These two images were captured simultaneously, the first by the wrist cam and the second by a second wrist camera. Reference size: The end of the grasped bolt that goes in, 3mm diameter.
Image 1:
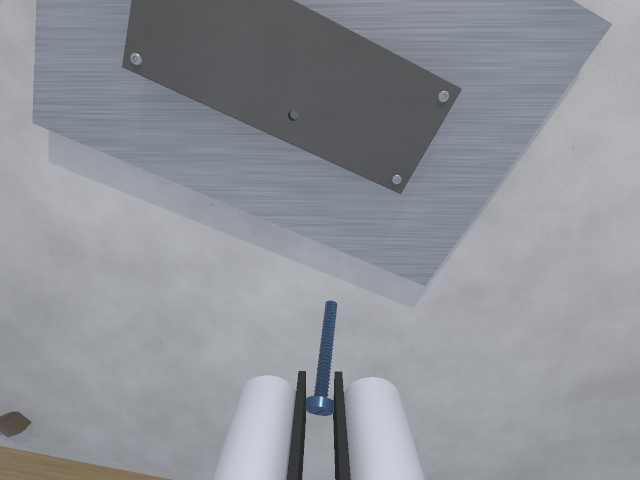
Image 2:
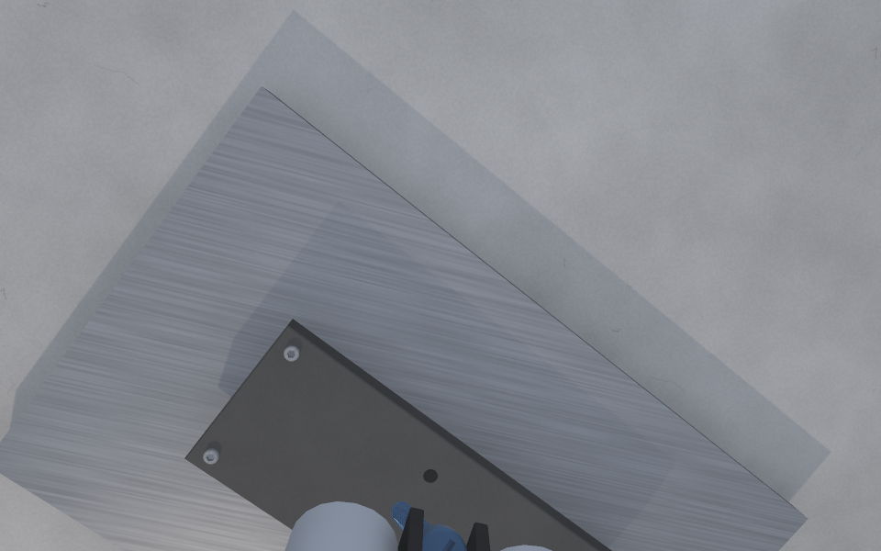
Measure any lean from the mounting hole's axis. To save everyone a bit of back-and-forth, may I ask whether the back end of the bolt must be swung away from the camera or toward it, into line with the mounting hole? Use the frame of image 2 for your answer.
Away
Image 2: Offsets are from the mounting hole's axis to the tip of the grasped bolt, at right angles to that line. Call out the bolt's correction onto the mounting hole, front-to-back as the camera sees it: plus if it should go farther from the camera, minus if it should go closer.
+39.5 mm
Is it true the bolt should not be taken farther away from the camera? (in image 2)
No
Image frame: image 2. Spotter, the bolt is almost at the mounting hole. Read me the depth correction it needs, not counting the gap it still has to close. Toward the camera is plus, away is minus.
-39.5 mm
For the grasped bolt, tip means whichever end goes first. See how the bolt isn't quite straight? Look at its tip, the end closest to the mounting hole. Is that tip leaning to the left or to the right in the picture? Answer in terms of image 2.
Left
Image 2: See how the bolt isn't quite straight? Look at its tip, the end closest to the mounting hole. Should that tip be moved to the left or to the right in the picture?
Right
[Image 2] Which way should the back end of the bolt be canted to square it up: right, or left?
It should be canted left.
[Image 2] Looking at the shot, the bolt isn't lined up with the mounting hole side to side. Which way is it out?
Left
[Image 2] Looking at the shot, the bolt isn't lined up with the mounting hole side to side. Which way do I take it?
Right
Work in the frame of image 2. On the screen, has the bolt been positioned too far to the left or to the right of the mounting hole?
It has been positioned too far to the left.
